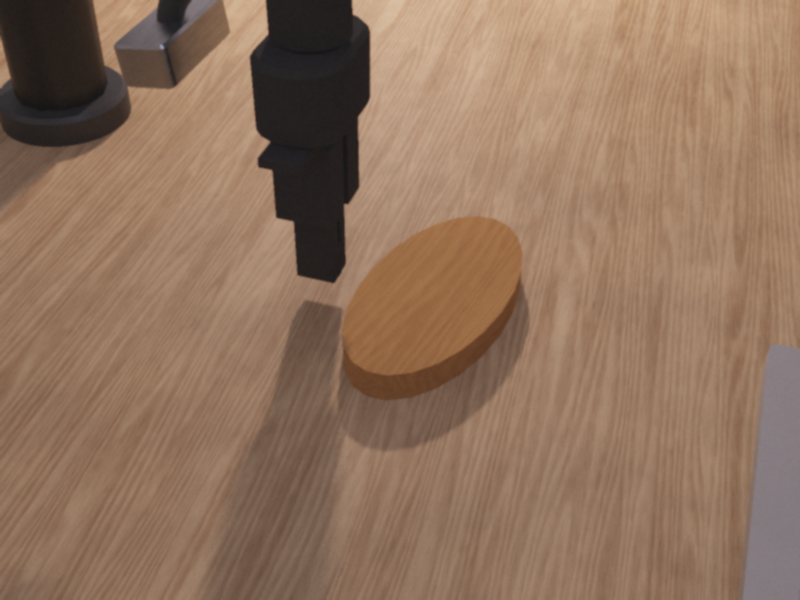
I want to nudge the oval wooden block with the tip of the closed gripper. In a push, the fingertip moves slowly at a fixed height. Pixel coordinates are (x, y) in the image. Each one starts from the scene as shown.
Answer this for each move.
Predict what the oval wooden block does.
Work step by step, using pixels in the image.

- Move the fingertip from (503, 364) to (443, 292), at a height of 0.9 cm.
Center of mass: (435, 300)
Looking along the push, its line passes 0.7 cm right of the center of mass.
Pushing on the right turns it counterclockwise.
Answer: It slides, and turns counterclockwise by about 15° (seen from above).

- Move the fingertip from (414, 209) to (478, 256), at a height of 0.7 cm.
Center of mass: (435, 300)
Looking along the push, its line passes 4.7 cm left of the center of mass.
Pushing on the left turns it clockwise.
Answer: It slides, and turns clockwise by about 20° (seen from above).

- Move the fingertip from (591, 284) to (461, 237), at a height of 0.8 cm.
Center of mass: (435, 300)
Looking along the push, its line passes 6.0 cm right of the center of mass.
Pushing on the right turns it counterclockwise.
Answer: It slides, and turns counterclockwise by about 30° (seen from above).

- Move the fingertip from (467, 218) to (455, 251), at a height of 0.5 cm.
Center of mass: (435, 300)
The line of the push goes through the center of mass.
That leaves almost no lever to turn it.
Answer: It slides along with almost no turn.

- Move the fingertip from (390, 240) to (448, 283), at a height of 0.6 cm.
Center of mass: (435, 300)
Looking along the push, its line passes 1.7 cm left of the center of mass.
Pushing on the left turns it clockwise.
Answer: It slides, and turns clockwise by about 20° (seen from above).

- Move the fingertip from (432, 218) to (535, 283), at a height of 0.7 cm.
Center of mass: (435, 300)
Looking along the push, its line passes 5.5 cm left of the center of mass.
Pushing on the left turns it clockwise.
Answer: It slides, and turns clockwise by about 45° (seen from above).

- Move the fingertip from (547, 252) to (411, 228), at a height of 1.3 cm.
Center of mass: (435, 300)
Looking along the push, its line passes 5.6 cm right of the center of mass.
Pushing on the right turns it counterclockwise.
Answer: It slides, and turns counterclockwise by about 45° (seen from above).

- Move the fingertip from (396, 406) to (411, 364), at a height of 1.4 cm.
Center of mass: (435, 300)
Looking along the push, its line passes 0.1 cm right of the center of mass.
That leaves almost no lever to turn it.
Answer: It slides along with almost no turn.
